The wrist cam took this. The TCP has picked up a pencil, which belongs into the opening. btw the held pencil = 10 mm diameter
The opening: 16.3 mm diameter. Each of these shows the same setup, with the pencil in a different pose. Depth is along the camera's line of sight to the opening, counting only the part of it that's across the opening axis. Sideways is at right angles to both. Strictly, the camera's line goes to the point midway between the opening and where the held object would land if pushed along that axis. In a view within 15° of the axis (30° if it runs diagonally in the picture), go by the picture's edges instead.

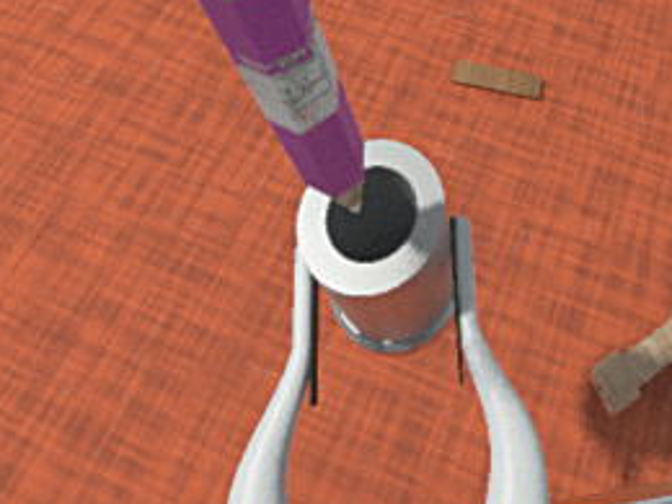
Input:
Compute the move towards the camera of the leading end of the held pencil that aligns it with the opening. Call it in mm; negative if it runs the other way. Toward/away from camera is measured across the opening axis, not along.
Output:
-0.2

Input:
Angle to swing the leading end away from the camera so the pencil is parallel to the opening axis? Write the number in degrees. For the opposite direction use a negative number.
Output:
0
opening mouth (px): (371, 213)
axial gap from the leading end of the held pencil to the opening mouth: 6.5 mm

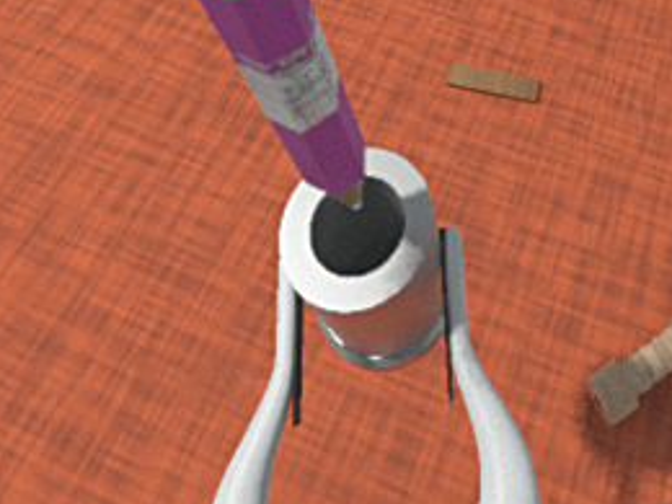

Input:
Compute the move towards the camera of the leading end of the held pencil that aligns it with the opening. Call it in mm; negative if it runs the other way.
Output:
+2.2

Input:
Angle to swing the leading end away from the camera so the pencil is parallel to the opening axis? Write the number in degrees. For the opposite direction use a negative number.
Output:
0
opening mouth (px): (357, 224)
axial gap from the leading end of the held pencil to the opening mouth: 1.5 mm

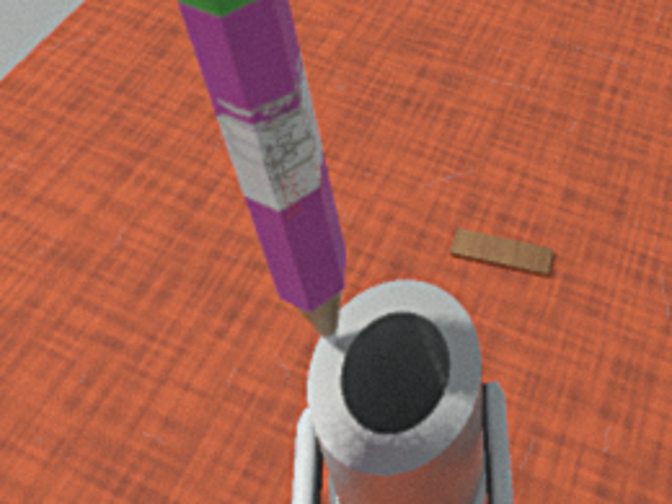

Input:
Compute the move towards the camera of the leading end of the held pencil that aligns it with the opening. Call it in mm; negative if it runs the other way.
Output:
+7.2

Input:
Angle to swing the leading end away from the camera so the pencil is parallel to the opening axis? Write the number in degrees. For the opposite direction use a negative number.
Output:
+1
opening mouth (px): (395, 369)
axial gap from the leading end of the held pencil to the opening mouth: 0.2 mm

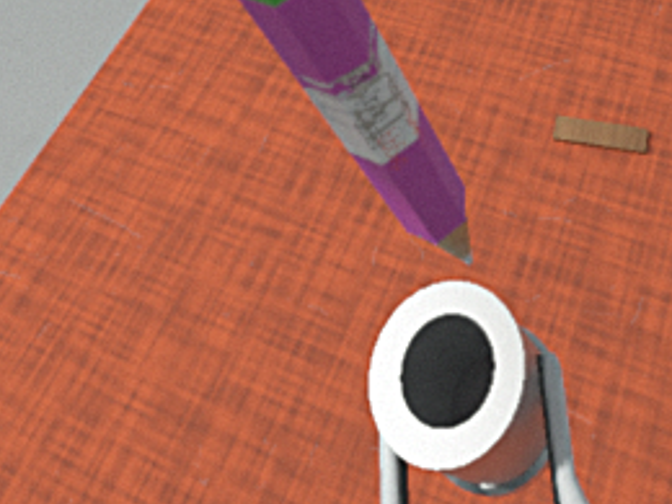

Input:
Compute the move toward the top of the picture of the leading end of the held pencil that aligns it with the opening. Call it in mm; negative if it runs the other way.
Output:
-12.7

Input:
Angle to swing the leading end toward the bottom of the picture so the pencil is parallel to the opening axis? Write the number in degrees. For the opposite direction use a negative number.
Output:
-5
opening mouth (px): (446, 369)
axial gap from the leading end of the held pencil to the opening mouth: 13.4 mm

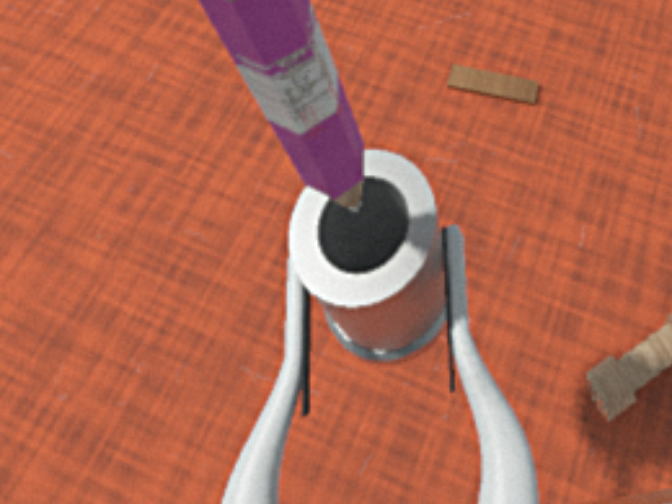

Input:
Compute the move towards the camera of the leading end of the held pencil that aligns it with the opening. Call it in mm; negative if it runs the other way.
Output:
0.0

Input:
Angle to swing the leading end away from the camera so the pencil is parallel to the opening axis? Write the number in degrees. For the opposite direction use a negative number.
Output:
0
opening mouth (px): (363, 223)
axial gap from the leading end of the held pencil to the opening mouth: 8.4 mm

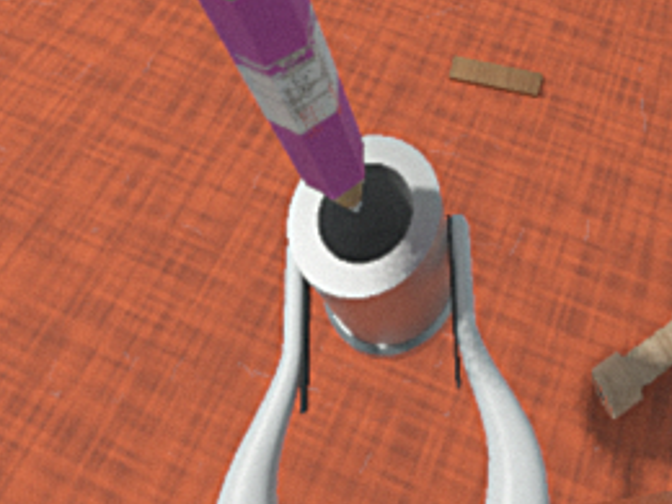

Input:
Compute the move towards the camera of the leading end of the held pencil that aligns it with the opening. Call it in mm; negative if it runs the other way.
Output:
+1.2

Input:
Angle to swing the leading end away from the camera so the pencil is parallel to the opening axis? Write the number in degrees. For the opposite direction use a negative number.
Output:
0
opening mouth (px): (365, 211)
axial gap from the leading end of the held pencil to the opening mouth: 0.2 mm

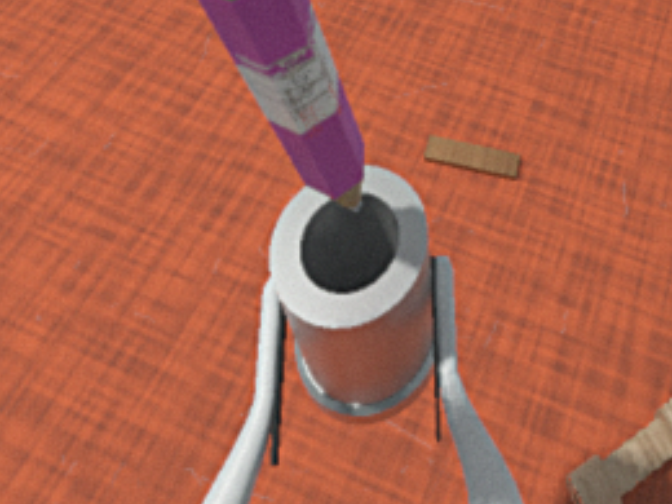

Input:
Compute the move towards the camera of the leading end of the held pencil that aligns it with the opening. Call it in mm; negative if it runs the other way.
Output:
+4.7

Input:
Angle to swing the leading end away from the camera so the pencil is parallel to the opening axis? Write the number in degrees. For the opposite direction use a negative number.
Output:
-6
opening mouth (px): (350, 240)
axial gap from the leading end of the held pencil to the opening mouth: 0.2 mm

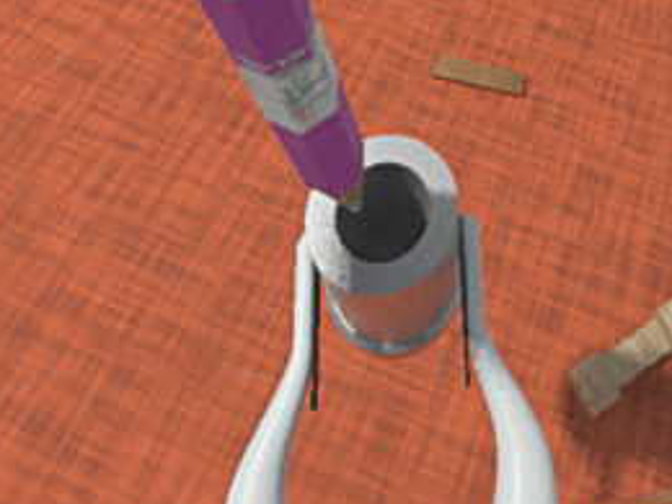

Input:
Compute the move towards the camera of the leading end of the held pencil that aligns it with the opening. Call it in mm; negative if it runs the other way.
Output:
+1.9

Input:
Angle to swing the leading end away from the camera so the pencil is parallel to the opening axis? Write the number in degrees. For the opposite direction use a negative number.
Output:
+1
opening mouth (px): (382, 210)
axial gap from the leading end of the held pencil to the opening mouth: 0.2 mm
